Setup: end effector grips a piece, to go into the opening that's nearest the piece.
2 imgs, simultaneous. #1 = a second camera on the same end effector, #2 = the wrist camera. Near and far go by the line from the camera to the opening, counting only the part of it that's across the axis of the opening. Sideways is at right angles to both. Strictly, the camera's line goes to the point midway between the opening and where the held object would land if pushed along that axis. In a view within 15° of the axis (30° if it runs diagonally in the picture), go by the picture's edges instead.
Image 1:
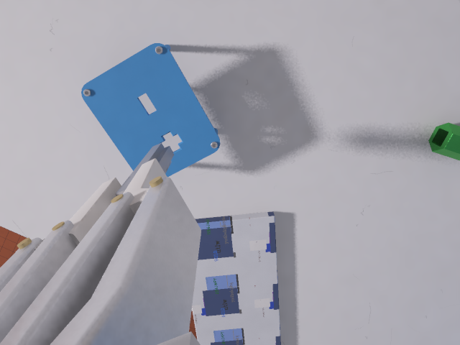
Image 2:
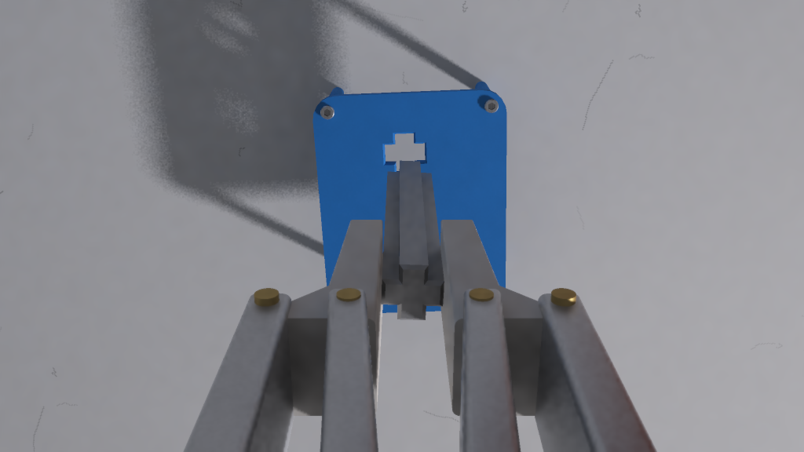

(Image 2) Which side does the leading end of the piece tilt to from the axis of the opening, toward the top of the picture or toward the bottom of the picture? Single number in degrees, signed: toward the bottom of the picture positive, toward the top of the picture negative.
-3
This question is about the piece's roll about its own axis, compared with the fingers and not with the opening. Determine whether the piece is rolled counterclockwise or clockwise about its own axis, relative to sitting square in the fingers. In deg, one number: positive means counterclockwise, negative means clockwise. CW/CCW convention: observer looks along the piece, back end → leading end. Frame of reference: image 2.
-2
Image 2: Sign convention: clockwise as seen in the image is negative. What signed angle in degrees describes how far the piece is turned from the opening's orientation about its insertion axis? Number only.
-4
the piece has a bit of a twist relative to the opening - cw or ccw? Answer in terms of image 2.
cw
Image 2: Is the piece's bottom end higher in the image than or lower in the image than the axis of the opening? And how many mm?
2 mm lower
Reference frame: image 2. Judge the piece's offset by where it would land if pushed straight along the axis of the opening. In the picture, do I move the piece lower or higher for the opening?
Move it higher in the picture.
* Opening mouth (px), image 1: (171, 142)
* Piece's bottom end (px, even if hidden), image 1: (162, 153)
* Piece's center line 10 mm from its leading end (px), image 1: (159, 158)
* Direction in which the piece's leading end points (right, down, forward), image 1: [0.00, -0.34, 0.94]
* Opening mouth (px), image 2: (404, 153)
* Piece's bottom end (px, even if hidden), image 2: (409, 180)
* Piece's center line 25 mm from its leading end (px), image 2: (409, 209)
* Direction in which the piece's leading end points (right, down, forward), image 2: [0.00, -0.39, 0.92]
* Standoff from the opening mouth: 28 mm
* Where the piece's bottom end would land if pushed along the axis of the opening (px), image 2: (409, 159)
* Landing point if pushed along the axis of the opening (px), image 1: (168, 141)
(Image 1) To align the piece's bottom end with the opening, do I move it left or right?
Right
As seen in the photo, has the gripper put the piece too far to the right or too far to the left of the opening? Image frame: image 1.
It has put it too far to the left.
